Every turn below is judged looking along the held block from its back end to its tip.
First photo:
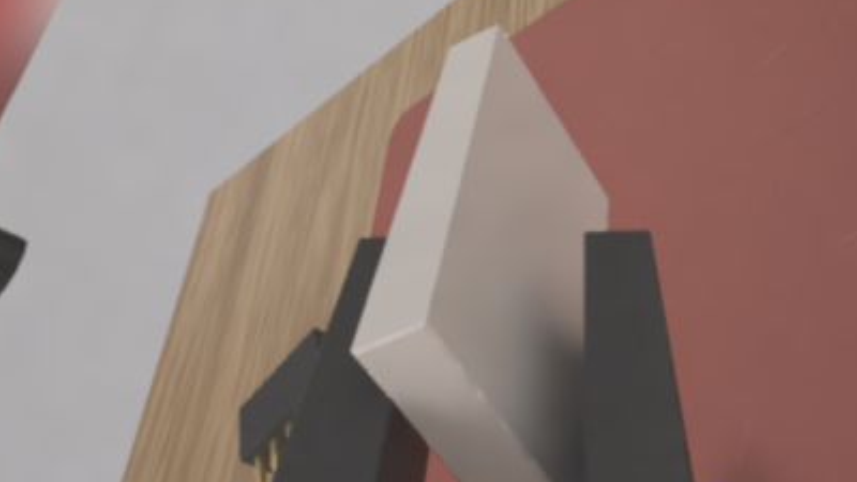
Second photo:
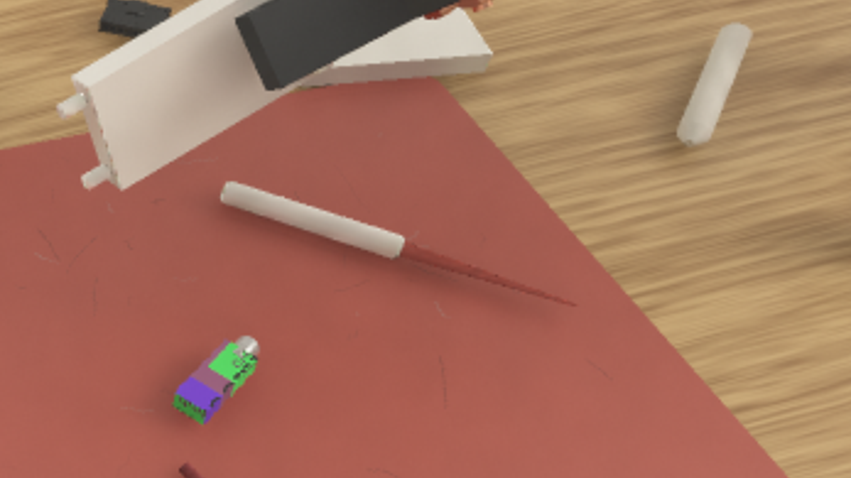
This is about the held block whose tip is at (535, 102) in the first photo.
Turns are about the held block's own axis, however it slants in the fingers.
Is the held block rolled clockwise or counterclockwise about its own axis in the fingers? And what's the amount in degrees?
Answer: 26° counterclockwise
